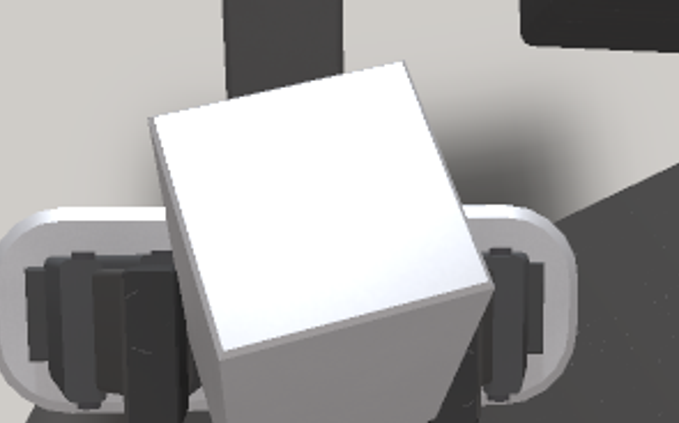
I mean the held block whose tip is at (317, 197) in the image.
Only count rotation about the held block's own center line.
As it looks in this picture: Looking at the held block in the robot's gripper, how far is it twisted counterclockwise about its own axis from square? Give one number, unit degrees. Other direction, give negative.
15

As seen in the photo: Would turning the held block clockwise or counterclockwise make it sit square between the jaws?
Clockwise

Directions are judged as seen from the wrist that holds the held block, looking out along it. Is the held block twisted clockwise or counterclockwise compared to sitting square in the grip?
Clockwise

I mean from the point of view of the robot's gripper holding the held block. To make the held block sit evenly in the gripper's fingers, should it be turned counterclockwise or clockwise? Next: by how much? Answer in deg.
15 deg counterclockwise
